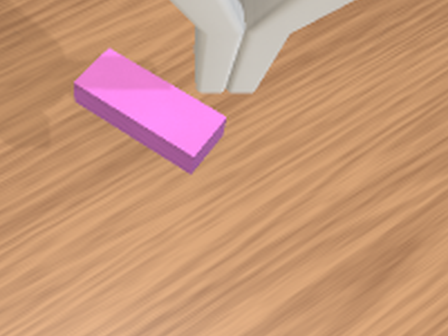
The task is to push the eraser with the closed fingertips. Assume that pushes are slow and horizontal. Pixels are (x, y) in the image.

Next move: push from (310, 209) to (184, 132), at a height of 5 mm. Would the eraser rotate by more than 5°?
No.
